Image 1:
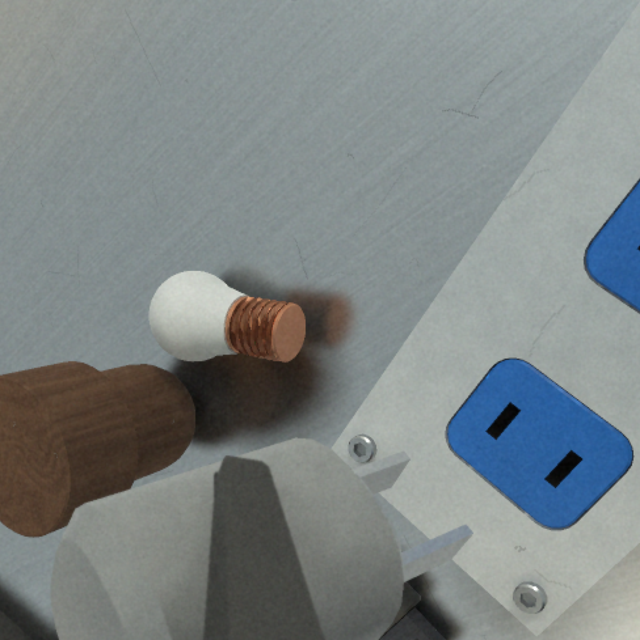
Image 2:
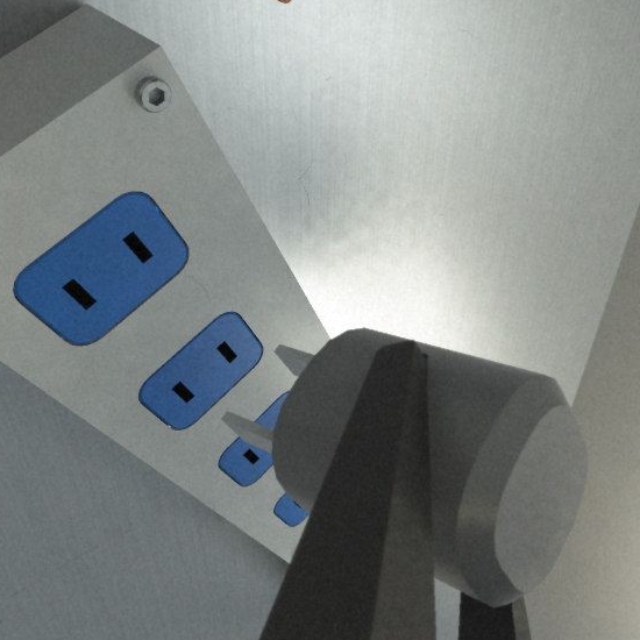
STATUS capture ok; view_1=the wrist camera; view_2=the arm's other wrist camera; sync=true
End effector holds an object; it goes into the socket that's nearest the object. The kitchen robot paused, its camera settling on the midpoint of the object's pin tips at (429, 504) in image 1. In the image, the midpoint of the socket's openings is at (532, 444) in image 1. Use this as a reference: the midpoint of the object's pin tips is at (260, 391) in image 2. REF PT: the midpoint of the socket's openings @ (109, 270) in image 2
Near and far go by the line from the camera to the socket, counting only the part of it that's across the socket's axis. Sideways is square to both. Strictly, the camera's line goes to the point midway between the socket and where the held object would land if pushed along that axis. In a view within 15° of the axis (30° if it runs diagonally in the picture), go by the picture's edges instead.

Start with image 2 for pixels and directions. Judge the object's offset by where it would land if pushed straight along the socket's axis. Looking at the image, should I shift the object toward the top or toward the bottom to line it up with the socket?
Shift it toward the bottom of the image.
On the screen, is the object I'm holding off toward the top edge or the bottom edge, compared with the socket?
top
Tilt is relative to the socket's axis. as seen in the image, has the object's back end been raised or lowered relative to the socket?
it's been raised.
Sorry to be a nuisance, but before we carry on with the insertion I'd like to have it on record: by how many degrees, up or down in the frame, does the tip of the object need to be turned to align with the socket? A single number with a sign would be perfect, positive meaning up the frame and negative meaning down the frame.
+14°
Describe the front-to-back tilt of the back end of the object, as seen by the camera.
Leaning toward the camera
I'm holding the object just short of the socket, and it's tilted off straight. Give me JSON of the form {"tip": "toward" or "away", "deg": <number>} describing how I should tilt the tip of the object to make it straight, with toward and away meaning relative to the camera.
{"tip": "toward", "deg": 13}
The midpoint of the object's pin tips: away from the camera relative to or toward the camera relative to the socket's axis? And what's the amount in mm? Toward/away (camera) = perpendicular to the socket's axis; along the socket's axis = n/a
Away, 1.1 mm
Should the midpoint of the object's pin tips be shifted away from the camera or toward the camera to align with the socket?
Toward
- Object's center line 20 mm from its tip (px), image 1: (313, 551)
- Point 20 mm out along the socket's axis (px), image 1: (492, 475)
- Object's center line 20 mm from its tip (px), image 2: (355, 427)
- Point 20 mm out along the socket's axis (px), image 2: (170, 326)
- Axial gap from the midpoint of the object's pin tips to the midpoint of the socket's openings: 41.5 mm
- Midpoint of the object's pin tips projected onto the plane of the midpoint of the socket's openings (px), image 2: (121, 267)
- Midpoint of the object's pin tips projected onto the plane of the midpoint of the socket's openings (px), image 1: (527, 433)
